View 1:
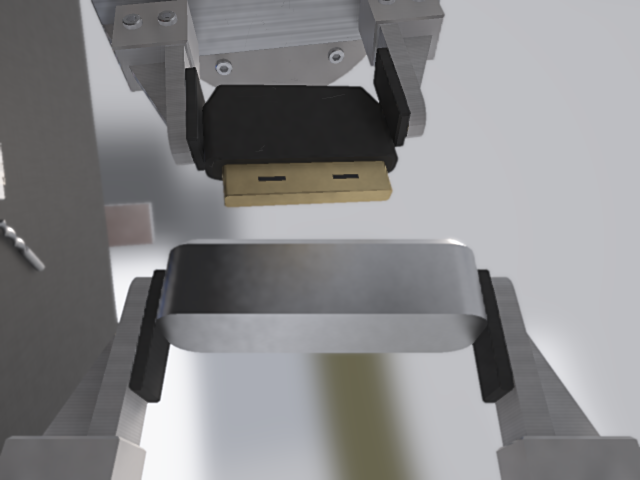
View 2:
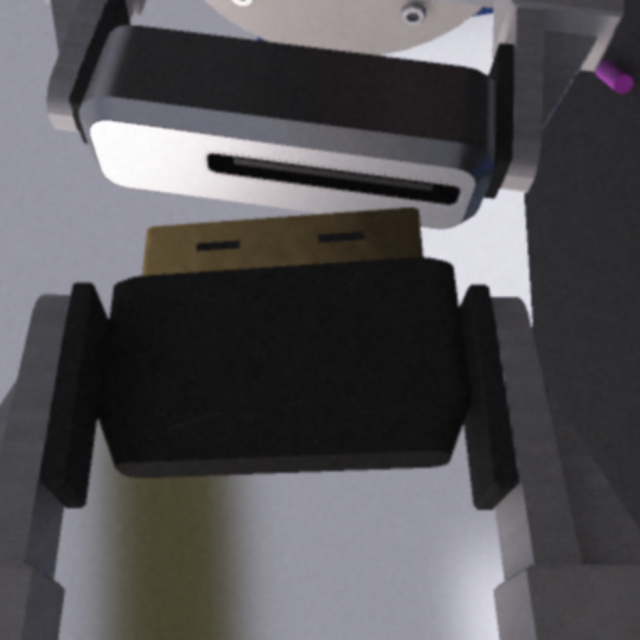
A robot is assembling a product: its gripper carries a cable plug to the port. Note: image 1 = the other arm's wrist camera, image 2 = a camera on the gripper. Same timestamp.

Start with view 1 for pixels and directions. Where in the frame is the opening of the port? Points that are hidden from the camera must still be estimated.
(284, 255)
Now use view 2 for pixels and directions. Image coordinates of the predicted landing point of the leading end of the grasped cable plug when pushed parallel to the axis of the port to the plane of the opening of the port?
(295, 156)
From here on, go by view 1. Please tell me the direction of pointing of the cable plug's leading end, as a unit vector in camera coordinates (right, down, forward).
[0.16, 0.84, -0.51]
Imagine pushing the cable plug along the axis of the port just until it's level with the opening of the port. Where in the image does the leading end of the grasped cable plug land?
(310, 244)
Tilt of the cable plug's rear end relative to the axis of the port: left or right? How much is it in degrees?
9° left
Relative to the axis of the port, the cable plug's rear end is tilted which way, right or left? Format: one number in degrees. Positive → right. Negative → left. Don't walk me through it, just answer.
-9
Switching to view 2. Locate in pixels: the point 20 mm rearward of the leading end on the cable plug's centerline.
(280, 372)
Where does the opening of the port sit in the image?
(331, 178)
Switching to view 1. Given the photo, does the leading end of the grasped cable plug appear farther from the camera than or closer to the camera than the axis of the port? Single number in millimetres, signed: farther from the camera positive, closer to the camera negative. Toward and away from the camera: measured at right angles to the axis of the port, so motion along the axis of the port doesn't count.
-4.2
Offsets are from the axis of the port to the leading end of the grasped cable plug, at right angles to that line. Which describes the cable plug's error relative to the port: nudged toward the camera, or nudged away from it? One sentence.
It's nudged toward the camera.
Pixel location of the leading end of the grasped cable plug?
(310, 198)
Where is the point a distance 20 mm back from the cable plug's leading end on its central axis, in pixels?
(297, 127)
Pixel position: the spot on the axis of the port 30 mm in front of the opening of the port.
(290, 142)
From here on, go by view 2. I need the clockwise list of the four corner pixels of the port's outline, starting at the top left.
(205, 151), (462, 186), (455, 206), (208, 171)
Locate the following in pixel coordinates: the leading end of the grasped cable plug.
(281, 224)
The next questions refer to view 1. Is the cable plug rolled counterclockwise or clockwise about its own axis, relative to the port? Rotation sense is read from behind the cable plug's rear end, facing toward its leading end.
Counterclockwise
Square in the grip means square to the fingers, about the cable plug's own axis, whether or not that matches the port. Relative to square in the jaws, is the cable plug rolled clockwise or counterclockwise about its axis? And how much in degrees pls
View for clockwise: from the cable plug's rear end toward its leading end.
8° counterclockwise
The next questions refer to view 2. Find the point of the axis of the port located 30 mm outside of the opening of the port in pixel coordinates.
(297, 382)
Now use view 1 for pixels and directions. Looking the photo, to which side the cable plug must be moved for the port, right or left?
Left
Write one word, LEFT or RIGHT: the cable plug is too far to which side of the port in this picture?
RIGHT
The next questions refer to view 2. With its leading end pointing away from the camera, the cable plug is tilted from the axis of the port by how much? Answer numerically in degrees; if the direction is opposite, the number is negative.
1
